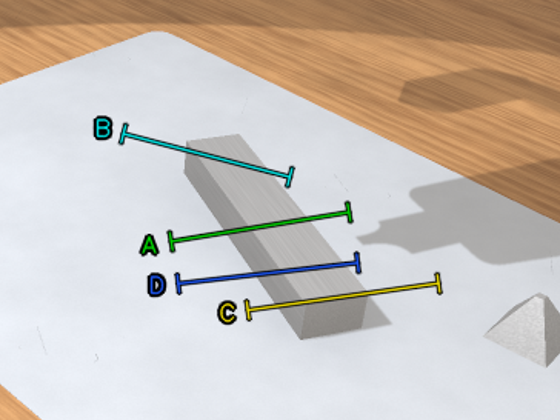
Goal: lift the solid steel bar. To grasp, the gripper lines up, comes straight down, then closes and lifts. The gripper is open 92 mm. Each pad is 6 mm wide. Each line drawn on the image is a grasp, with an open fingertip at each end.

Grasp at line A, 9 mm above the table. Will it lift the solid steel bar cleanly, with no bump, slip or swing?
Yes
